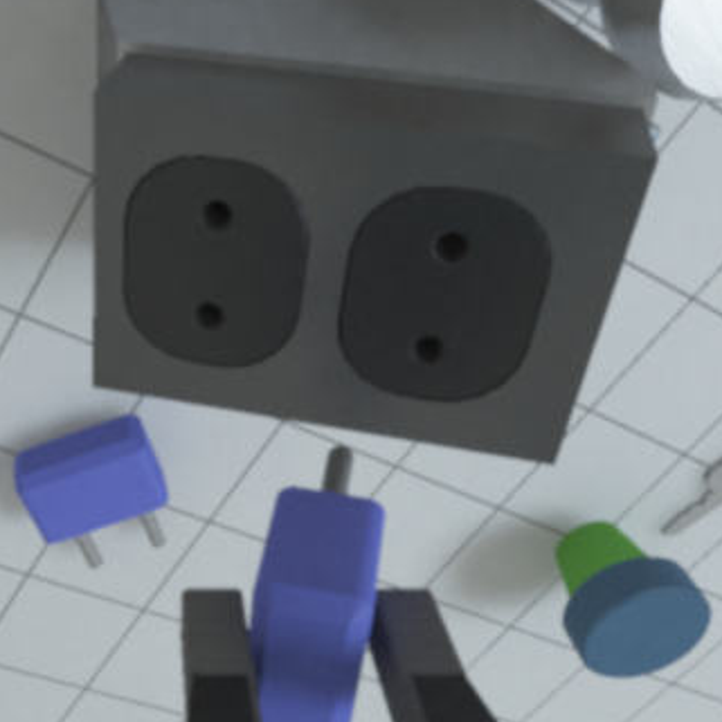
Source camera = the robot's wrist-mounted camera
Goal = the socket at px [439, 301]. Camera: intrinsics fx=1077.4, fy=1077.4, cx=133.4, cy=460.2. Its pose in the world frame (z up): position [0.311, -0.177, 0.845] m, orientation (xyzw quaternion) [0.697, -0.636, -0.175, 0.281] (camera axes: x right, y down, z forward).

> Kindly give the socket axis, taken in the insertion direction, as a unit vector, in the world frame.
[0.04, -0.36, -0.93]
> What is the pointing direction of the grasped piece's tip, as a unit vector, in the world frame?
[0.08, -0.36, -0.93]
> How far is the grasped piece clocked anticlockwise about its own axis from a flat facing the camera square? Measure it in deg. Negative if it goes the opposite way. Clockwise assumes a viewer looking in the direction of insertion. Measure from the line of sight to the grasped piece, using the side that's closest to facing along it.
2
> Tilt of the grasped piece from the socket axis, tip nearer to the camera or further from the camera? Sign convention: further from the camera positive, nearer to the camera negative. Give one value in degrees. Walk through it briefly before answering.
If it were straight, the grasped piece would be seen about 39° from end-on
It's seen about 41° from end-on
Its rear end leans 41 - 39 = 2° further from the camera, so its tip points nearer to the camera
Final answer: -2
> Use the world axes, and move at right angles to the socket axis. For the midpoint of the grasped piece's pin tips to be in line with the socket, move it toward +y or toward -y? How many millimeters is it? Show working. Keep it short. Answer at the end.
Move to the right ≈ 12.5 mm, along [0.15, -0.92, 0.36]
Move further from the camera ≈ -29.8 mm, along [-0.99, -0.16, 0.02]
y: 12.5 × -0.92 + -29.8 × -0.16 = -6.7 mm
Final answer: -y, 6.7 mm
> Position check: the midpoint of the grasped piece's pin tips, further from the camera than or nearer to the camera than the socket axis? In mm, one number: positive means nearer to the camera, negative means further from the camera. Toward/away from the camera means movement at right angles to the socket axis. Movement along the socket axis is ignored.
-29.8
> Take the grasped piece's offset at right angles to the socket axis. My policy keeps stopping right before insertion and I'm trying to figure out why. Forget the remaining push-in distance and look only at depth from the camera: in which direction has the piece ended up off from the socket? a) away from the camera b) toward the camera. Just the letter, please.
a
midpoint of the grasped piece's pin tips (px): (334, 497)
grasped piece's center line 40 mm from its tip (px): (301, 678)
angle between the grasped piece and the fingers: 19°
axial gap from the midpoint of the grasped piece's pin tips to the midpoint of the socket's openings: 17.3 mm
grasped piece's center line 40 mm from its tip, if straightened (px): (303, 671)
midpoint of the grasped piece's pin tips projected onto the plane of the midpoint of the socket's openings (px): (345, 438)
